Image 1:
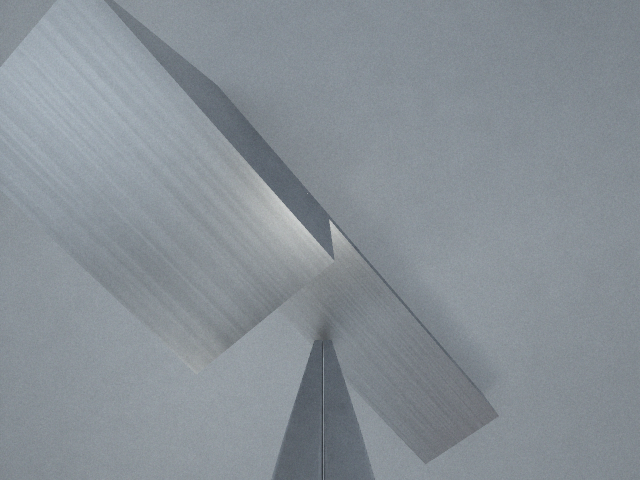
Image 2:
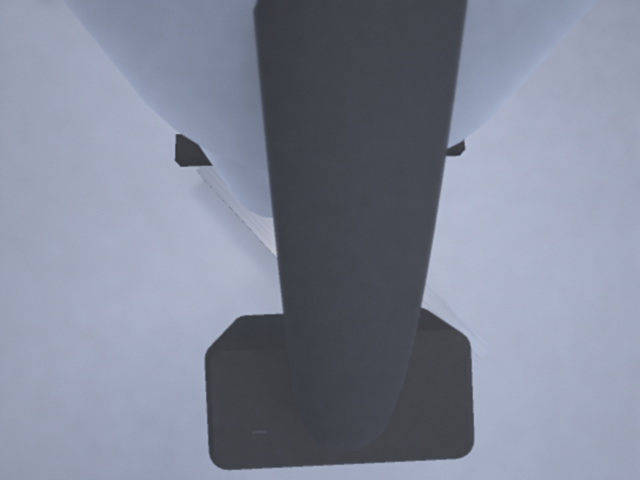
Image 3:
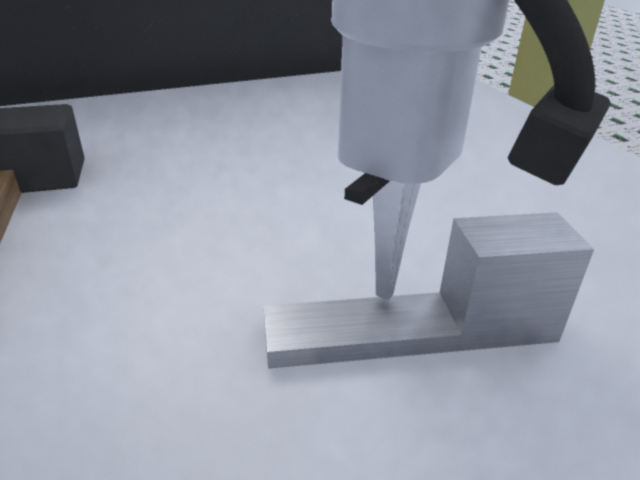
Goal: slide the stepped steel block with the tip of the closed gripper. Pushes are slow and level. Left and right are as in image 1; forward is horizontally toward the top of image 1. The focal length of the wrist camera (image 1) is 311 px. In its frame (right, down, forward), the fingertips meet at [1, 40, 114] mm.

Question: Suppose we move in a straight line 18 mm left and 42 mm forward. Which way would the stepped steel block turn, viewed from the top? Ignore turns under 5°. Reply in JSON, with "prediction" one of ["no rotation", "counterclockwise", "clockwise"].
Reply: {"prediction": "no rotation"}

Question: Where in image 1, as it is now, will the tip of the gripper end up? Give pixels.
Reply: [271, 236]

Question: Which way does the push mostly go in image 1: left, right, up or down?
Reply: up

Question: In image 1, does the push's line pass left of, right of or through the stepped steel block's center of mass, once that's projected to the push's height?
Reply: Through it
